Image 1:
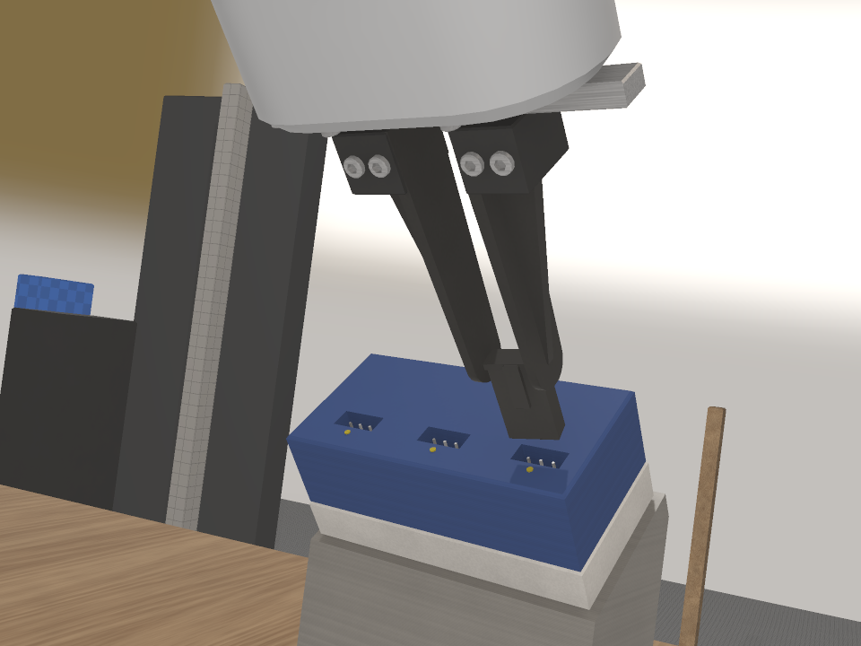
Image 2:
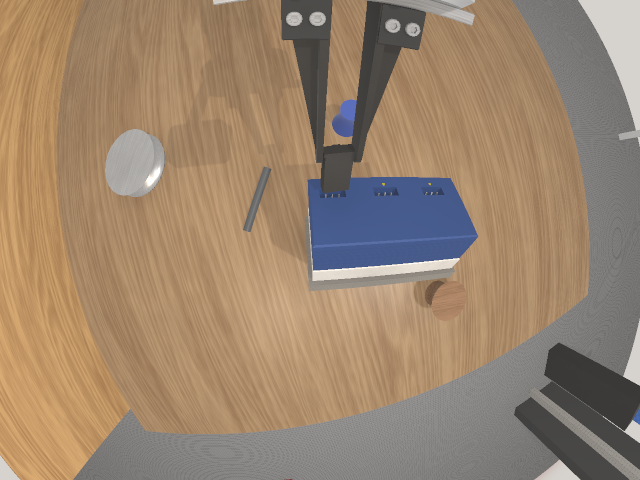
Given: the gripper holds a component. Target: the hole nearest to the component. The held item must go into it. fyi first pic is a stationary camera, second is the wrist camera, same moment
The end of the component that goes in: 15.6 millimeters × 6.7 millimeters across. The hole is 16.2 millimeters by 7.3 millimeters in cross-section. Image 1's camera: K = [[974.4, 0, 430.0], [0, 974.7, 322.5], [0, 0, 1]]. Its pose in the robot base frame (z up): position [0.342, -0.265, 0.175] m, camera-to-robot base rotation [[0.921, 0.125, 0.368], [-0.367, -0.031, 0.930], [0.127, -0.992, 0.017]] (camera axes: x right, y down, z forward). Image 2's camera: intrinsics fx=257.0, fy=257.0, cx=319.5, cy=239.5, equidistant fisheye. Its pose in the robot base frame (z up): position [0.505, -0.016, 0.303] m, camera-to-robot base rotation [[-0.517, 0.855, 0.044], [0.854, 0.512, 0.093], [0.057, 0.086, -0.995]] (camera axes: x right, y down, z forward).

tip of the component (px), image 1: [537, 432]
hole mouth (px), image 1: [539, 456]
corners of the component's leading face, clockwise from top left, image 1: [516, 424], [565, 425], [559, 440], [509, 439]
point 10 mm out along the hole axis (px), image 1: [533, 429]
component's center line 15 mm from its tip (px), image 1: [525, 392]
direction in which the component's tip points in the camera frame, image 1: [0.28, 0.81, 0.51]
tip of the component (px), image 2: [334, 188]
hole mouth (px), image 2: [332, 193]
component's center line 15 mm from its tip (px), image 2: [336, 168]
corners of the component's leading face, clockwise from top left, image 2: [320, 186], [345, 182], [348, 190], [323, 193]
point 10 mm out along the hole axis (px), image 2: [333, 181]
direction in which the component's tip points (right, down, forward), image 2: [-0.04, 0.58, 0.82]
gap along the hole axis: 7.0 mm
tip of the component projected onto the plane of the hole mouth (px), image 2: [333, 195]
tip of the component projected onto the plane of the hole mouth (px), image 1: [541, 450]

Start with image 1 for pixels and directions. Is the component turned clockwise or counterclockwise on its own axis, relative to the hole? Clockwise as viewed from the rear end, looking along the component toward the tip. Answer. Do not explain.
counterclockwise

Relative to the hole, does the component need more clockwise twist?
Yes.

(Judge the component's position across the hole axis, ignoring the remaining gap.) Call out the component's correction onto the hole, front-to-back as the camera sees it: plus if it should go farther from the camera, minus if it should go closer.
-2.3 mm

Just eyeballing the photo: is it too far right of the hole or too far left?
It's too far right.

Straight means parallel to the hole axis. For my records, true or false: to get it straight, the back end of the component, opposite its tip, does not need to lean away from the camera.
False

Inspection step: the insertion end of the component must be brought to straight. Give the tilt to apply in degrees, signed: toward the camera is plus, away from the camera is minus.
2°

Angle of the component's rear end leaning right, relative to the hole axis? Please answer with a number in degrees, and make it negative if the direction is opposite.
-3

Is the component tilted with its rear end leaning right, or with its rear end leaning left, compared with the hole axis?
left

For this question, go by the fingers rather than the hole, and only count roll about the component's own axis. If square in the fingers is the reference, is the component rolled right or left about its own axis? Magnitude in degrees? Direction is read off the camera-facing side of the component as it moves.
10° right
